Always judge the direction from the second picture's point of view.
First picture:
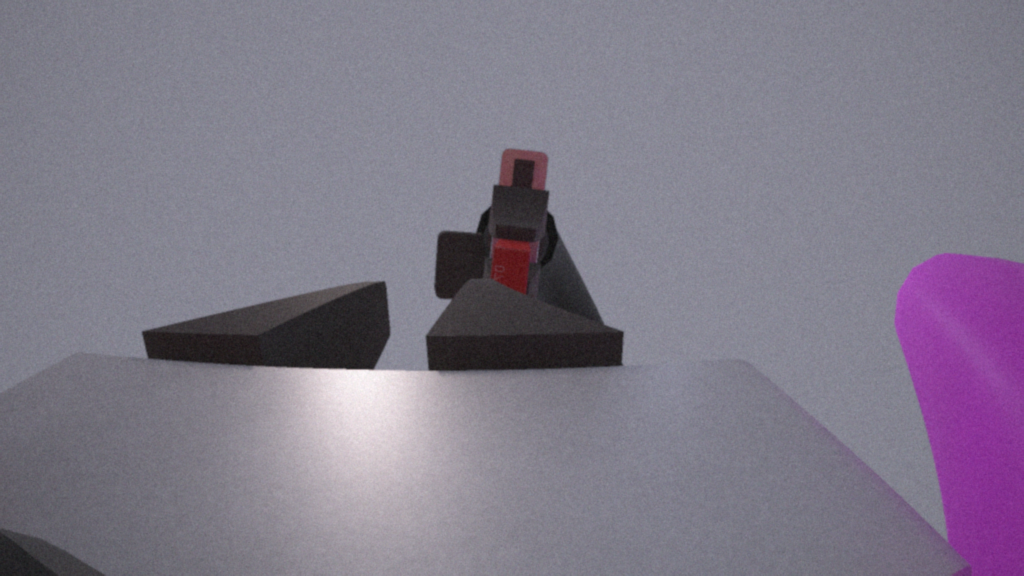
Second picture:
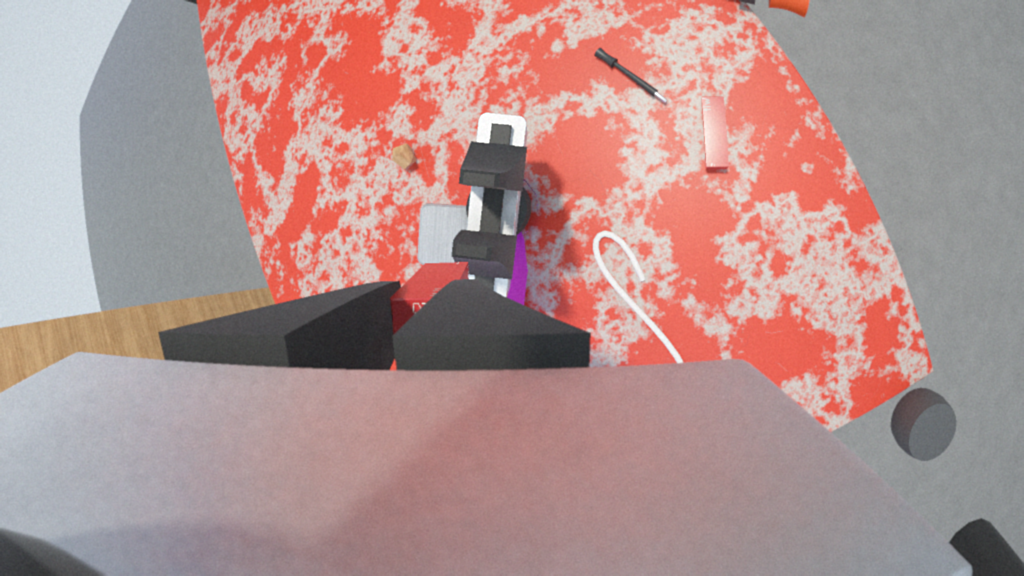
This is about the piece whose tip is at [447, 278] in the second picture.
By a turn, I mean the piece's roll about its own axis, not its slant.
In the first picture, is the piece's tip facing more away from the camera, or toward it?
Toward
